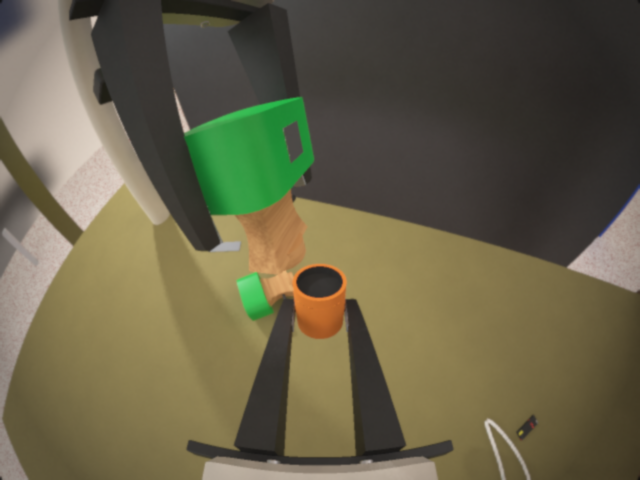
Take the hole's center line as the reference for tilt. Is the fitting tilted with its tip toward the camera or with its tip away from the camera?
It's tilted 2.0° with its tip away from the camera.

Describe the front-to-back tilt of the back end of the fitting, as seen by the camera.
Leaning toward the camera

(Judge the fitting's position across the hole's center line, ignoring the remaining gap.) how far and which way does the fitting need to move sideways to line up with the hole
19.5 mm right

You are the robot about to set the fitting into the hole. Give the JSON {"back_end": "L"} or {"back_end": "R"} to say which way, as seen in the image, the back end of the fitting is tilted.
{"back_end": "L"}

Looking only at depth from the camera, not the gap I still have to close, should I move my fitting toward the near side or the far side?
Toward the far side.

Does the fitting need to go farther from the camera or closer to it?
Farther from the camera, by 5.8 mm.
